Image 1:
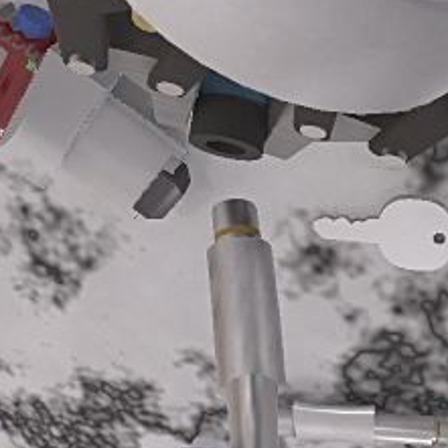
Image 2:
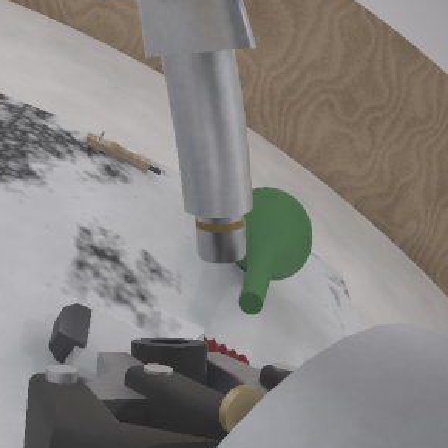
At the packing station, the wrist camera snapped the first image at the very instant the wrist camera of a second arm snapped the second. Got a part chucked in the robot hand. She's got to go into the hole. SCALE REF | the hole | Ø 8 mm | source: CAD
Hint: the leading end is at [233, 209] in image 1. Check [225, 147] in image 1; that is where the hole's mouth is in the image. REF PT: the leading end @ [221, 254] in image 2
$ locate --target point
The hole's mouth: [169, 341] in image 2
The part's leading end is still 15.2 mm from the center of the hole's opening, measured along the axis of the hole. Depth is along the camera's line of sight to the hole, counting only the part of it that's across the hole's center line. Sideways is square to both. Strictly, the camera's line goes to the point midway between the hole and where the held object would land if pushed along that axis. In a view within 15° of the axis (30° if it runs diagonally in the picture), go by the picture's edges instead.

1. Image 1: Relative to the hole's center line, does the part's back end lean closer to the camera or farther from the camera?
Closer
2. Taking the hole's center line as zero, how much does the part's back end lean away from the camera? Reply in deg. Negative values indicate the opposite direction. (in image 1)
-18
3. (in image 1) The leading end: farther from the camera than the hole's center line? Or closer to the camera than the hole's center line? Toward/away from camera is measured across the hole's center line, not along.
Closer
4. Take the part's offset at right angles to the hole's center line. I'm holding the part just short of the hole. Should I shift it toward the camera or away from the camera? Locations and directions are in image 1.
I should shift it away from the camera.
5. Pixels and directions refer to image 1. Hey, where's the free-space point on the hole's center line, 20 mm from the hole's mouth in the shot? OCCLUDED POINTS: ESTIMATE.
[206, 248]
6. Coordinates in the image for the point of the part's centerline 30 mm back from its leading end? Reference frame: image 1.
[251, 391]
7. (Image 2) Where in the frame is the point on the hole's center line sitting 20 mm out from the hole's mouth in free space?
[168, 232]
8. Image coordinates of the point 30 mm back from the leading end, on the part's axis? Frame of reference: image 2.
[197, 50]
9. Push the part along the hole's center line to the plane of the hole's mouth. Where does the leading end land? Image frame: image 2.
[221, 355]
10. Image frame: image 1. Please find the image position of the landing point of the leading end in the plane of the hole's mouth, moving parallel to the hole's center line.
[248, 122]
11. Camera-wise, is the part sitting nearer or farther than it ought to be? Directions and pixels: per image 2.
nearer
